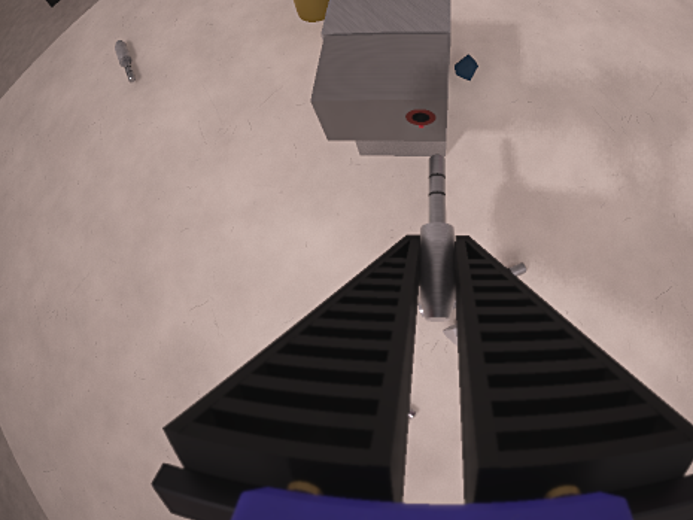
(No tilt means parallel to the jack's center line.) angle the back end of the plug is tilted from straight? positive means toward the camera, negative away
+6°
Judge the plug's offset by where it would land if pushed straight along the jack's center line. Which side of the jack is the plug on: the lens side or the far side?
the far side
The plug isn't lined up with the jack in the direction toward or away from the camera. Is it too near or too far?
Too far
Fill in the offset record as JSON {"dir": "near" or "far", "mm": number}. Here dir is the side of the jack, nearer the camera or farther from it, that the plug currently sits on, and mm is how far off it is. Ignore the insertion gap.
{"dir": "far", "mm": 8.1}
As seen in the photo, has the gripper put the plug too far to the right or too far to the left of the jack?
It has put it too far to the right.
